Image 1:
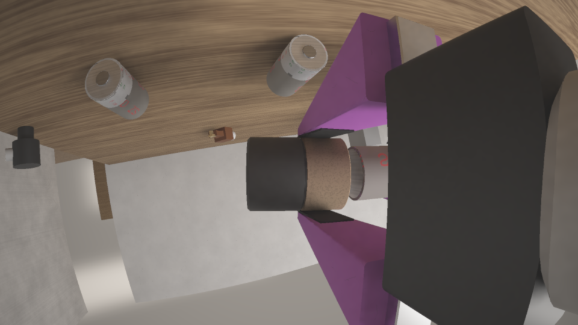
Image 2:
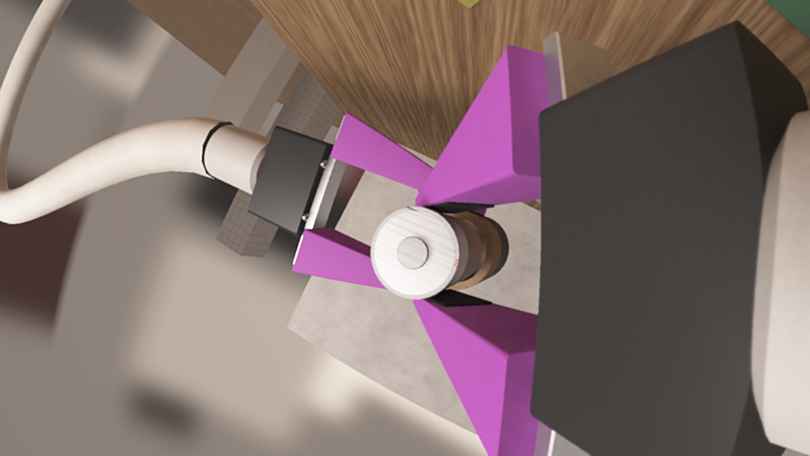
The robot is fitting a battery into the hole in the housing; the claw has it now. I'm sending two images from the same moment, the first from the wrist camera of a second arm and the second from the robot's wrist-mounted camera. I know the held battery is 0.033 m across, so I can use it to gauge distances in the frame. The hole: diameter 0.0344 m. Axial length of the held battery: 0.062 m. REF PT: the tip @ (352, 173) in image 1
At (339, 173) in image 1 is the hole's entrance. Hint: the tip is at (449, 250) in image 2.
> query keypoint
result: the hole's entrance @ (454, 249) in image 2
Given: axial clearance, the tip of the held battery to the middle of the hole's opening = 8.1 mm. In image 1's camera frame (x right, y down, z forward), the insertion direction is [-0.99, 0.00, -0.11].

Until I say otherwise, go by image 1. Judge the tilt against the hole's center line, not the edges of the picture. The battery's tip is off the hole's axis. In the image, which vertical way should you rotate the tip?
Up
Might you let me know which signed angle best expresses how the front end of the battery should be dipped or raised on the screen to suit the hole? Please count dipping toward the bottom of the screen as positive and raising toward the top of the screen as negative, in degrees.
-3°
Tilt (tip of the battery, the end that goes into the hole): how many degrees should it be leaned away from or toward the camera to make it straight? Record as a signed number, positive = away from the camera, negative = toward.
4°
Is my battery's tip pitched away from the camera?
No.
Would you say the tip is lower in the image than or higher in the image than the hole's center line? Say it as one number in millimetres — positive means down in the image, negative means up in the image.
-0.1
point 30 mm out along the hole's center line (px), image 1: (384, 173)
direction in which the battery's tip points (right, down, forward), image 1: [-0.98, 0.04, -0.19]
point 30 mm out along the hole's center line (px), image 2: (435, 251)
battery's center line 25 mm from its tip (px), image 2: (437, 251)
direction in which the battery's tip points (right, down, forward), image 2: [0.32, 0.04, 0.95]
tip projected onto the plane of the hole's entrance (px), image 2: (454, 249)
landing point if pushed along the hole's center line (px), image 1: (339, 173)
